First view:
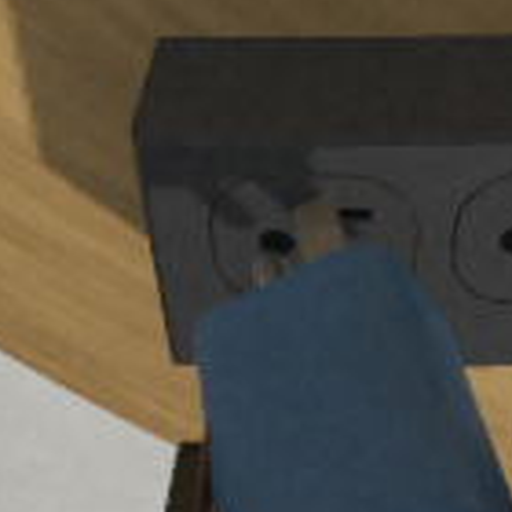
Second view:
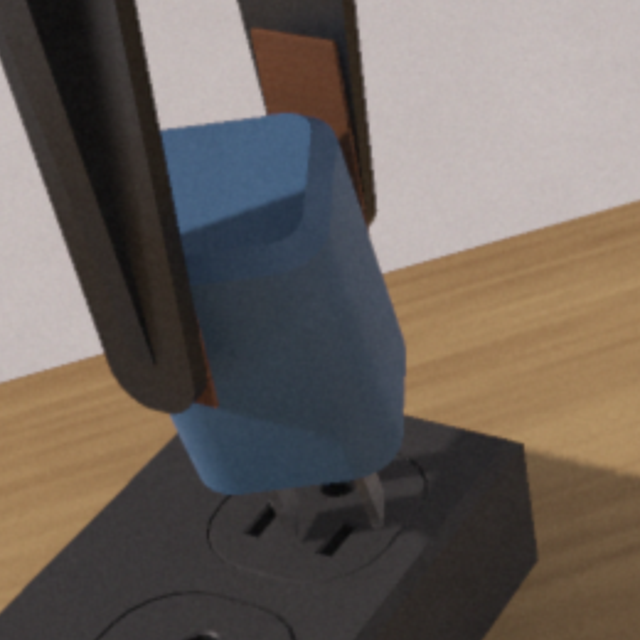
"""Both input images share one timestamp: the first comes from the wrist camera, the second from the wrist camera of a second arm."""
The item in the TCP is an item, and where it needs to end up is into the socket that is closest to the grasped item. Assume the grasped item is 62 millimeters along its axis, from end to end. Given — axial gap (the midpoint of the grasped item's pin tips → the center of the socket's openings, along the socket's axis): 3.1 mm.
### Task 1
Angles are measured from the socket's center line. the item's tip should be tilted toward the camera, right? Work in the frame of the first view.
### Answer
yes

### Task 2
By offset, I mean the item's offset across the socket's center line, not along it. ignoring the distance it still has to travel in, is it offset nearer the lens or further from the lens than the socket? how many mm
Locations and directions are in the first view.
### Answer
nearer the lens, 3.1 mm

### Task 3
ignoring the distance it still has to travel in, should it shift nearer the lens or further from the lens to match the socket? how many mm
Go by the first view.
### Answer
further from the lens, 3.1 mm

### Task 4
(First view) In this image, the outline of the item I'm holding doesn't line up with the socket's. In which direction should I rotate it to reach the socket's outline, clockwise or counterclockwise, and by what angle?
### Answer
Clockwise, 25.9°.

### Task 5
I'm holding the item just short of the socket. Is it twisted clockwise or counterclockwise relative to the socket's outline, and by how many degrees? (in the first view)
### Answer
Counterclockwise, 25.9 degrees.
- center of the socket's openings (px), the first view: (313, 244)
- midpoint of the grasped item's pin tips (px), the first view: (302, 243)
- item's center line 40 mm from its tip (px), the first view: (355, 457)
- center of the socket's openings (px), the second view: (318, 507)
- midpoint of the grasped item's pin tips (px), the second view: (338, 490)
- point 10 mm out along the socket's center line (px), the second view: (307, 456)
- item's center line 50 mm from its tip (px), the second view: (242, 255)
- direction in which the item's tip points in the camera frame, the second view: [0.10, 0.65, 0.75]
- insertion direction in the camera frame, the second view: [0.04, 0.79, 0.61]
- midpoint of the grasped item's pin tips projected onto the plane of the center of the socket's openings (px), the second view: (342, 506)
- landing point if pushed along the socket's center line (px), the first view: (303, 229)
